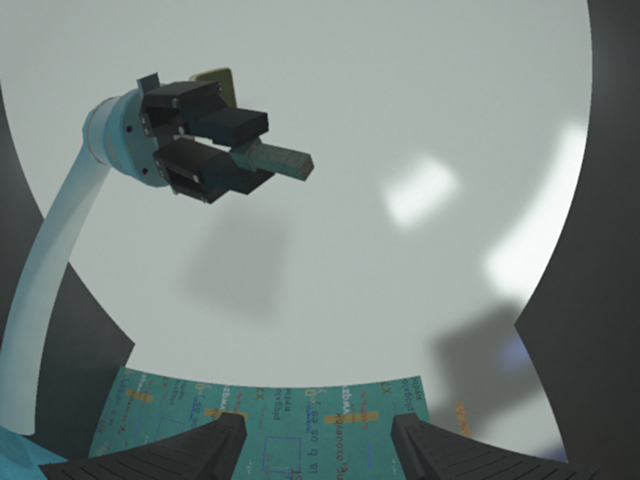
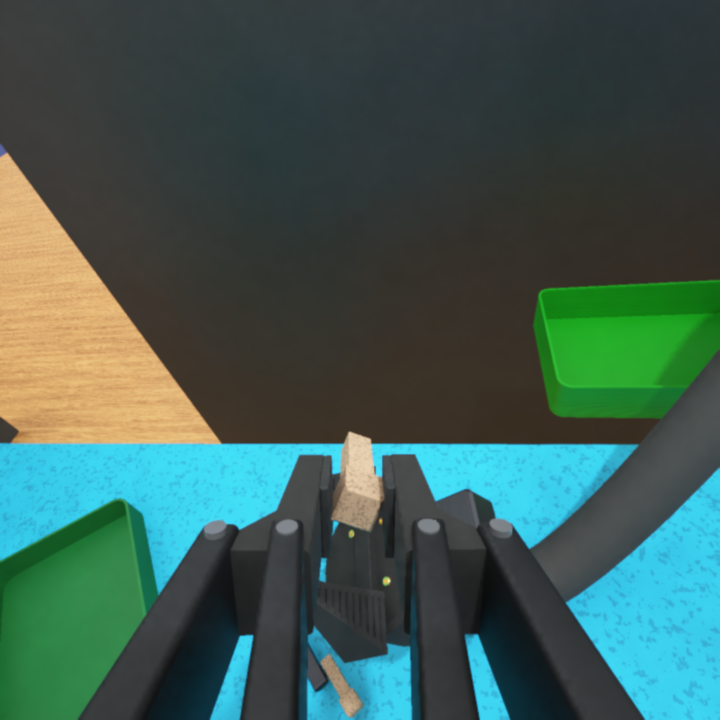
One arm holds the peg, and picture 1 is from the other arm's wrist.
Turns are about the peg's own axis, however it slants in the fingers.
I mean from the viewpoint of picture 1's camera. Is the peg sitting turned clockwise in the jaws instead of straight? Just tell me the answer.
No
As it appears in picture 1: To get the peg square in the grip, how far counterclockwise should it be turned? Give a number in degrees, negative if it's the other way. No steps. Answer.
-22
